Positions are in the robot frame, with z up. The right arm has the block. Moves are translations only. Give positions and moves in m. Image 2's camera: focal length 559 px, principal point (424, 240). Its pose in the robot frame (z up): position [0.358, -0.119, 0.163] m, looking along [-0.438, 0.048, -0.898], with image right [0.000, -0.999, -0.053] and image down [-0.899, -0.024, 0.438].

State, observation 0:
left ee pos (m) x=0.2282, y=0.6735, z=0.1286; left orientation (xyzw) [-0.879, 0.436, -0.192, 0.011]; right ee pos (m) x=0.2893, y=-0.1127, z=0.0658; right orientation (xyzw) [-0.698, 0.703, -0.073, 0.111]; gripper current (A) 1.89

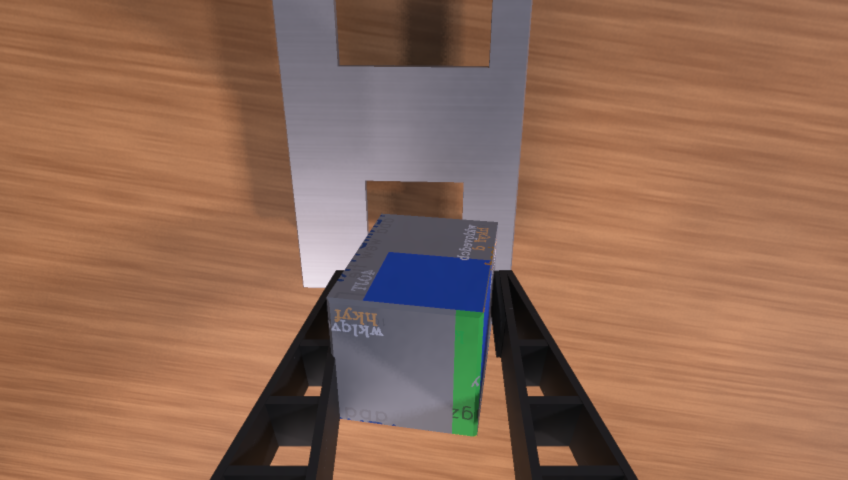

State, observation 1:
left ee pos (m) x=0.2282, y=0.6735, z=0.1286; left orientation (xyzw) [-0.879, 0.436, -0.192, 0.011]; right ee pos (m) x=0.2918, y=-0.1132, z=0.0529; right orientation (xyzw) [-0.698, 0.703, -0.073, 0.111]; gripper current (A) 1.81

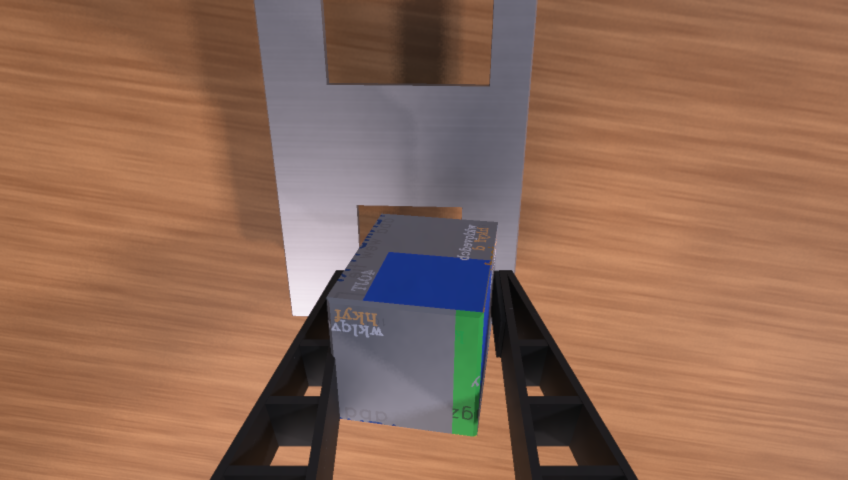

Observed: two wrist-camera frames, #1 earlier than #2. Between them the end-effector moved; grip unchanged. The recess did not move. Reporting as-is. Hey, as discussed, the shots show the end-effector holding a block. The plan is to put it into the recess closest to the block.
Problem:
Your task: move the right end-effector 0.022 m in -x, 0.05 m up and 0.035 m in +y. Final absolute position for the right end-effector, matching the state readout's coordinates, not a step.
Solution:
x=0.2698, y=-0.0782, z=0.1029
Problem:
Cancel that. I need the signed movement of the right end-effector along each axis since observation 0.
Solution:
x=0.0025, y=-0.0005, z=-0.0129
